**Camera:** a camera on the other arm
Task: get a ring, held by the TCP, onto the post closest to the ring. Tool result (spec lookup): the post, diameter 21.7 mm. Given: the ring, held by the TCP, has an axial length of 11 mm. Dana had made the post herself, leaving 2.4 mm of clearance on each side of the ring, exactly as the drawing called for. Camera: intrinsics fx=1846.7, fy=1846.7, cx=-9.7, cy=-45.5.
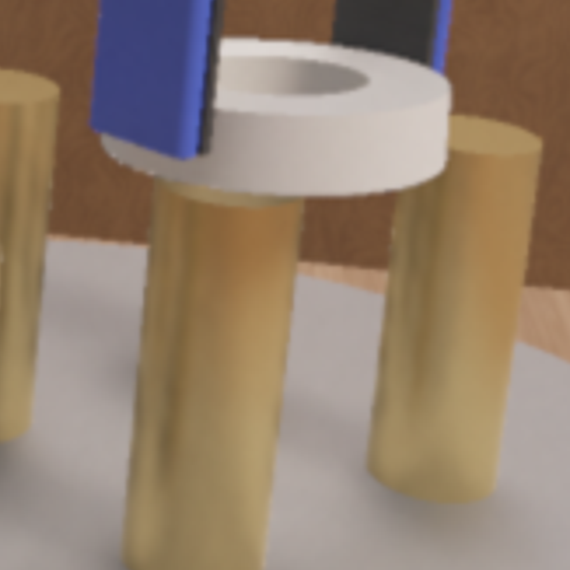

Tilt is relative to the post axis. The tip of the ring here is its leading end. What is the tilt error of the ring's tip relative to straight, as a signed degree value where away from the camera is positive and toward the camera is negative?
-2°
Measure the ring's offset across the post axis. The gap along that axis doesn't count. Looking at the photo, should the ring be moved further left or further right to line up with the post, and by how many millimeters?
Further left, 5.3 mm
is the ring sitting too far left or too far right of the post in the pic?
too far right
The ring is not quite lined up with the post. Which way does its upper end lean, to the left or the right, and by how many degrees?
To the left, 3°
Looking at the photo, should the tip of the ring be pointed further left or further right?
It should be pointed further left.
